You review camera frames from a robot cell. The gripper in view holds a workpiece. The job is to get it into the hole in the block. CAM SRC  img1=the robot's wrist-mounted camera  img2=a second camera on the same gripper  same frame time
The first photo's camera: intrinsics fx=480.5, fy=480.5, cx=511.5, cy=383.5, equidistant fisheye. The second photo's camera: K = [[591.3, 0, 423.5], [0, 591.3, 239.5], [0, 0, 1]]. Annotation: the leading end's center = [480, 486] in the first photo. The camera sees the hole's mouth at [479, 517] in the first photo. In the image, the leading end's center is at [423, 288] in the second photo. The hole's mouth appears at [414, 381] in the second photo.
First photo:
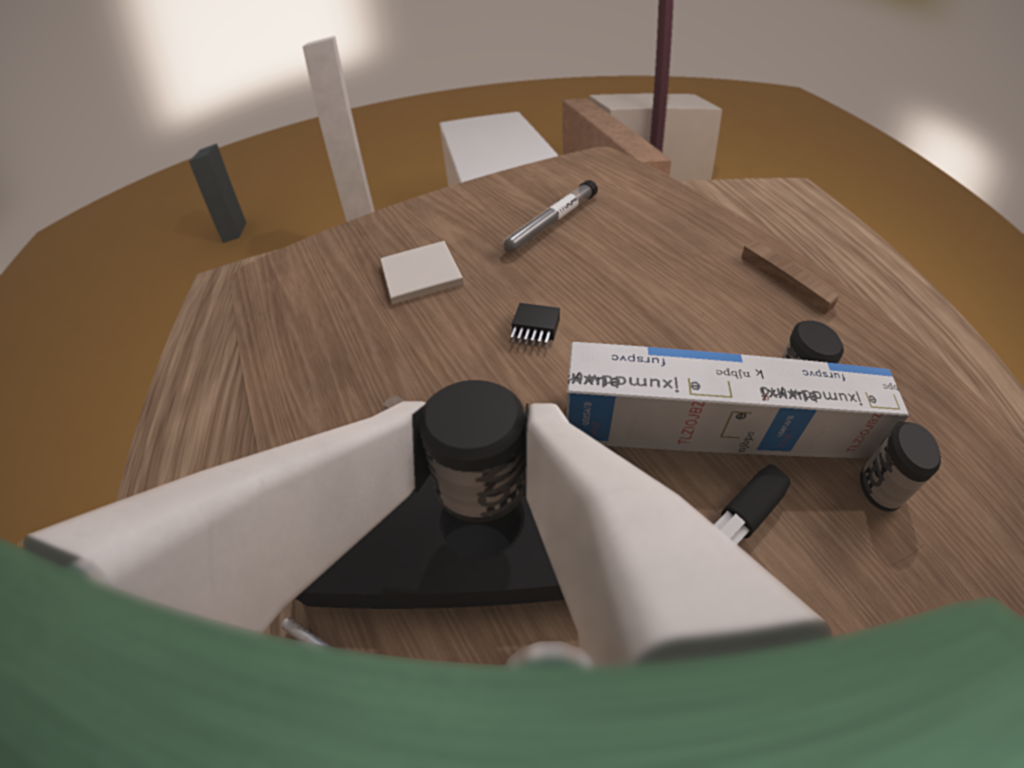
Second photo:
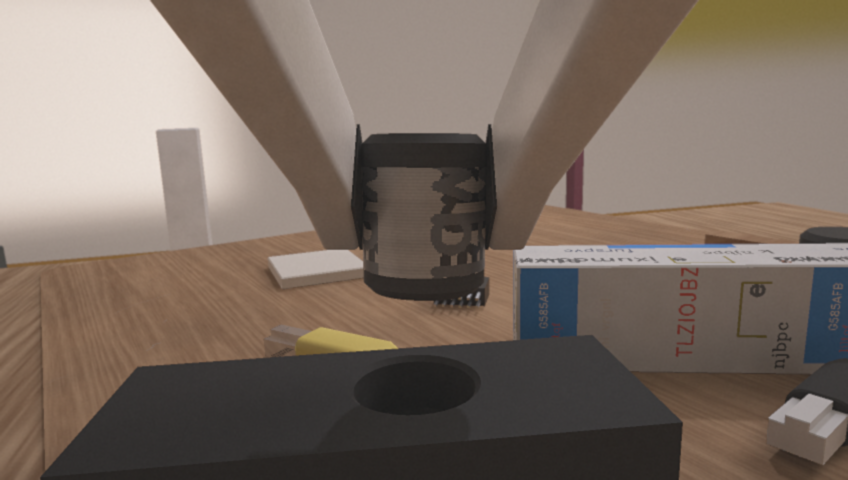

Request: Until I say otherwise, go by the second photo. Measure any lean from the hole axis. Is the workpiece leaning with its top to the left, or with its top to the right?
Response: Top to the right

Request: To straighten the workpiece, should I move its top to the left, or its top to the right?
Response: Top to the left

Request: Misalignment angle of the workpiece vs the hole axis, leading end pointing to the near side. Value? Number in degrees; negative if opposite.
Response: 4.0

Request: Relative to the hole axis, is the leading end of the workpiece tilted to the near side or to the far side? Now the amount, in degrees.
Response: near side, 4.0 deg

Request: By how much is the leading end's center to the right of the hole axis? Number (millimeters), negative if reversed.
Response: 3.0

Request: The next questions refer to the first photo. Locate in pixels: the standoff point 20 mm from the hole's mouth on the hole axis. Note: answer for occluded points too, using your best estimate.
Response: [472, 490]

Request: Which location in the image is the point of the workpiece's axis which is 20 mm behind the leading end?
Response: [475, 446]

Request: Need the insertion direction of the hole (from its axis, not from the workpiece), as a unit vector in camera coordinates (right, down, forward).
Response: [0.06, 0.66, 0.75]

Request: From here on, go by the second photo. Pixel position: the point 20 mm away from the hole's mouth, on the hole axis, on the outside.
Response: [411, 300]

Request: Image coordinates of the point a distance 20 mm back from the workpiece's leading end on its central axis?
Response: [423, 200]

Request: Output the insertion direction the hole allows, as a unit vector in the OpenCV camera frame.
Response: [0.03, 0.98, 0.21]

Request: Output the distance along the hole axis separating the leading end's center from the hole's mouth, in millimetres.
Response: 22.9 mm

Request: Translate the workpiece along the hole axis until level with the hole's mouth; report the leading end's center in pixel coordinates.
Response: [427, 381]

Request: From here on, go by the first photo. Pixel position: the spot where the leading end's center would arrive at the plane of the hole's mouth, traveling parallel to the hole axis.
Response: [488, 518]

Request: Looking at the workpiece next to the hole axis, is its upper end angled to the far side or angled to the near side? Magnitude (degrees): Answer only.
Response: far side, 3.4 deg

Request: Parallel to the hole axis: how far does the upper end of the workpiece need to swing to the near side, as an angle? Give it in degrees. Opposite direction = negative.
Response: 3.4
